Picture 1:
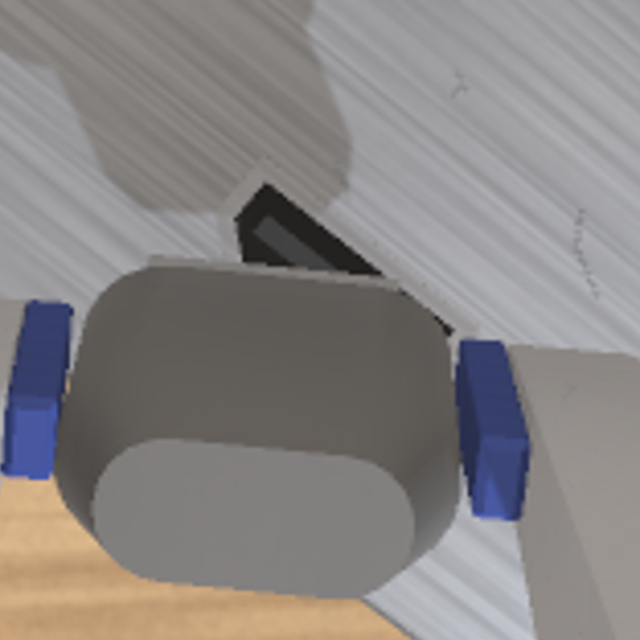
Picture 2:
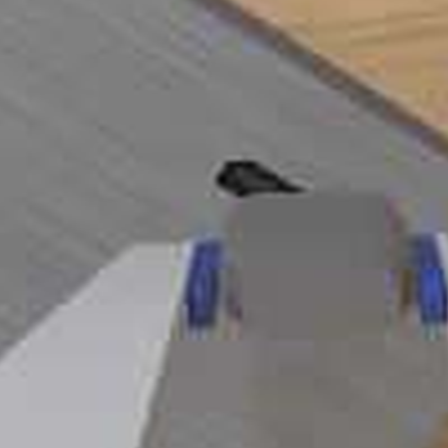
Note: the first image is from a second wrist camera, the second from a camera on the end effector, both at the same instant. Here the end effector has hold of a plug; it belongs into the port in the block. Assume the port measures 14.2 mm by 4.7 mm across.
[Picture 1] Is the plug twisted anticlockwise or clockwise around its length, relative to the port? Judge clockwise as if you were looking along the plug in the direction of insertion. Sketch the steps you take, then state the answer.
Across its tip, its midline runs from x=146, y=290 to x=394, y=315
Matched to the port, that would run from x=173, y=226 to x=366, y=377
So it's rolled about 34° anticlockwise
Final answer: Anticlockwise
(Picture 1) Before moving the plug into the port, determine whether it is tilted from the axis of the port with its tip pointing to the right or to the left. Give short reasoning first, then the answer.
Tip at x=270, y=302
30 mm back along its center line: x=254, y=510
If it were straight, that would be at x=278, y=499
The difference has a component of 24.7 px to the left
At about 21.37 px/mm, that's 24.7 / 21.37 = 1.2 mm
Its back end leans asin(1.2 / 30) = 2° that way, so its tip points to the right
Final answer: Right
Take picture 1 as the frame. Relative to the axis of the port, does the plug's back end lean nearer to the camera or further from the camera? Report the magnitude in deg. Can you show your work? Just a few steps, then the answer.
Tip at x=270, y=302
30 mm back along its center line: x=254, y=510
If it were straight, that would be at x=278, y=499
The difference has a component of 9.3 px further from the camera
At about 19.87 px/mm, that's 9.3 / 19.87 = 0.5 mm
Its back end leans asin(0.5 / 30) = 1° that way, so its tip points nearer to the camera
Final answer: Further, 1°
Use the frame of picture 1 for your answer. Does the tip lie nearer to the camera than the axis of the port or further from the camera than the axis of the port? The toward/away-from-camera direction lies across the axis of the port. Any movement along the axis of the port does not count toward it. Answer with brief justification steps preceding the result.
Picture 1: tip at x=270, y=302, port at x=335, y=286
Picture 2: tip at x=308, y=210, port at x=275, y=197
Let g be the gap along the axis, d the offset away from picture 1's camera, and s the offset to the right in picture 1
s ≈ -3.7 mm
In picture 1 it looks 0.5 mm out along the axis: 0.3 g + 0.95 d + 0.03 s = 0.5
In picture 2 it looks 1.3 mm out along the axis: 0.29 g - 0.93 d + 0.24 s = 1.3
Solving: g = 4.8 mm, d = -0.9 mm
Final answer: Nearer
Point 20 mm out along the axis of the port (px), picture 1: x=347, y=403
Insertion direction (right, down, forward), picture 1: [-0.01, -0.33, 0.94]
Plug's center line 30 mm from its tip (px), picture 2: x=321, y=297
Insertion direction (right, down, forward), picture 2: [-0.01, -0.33, 0.94]
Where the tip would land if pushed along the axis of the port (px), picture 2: x=308, y=198
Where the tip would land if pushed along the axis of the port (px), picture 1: x=269, y=277
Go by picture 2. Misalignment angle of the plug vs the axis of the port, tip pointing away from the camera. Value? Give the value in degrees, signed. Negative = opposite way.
1
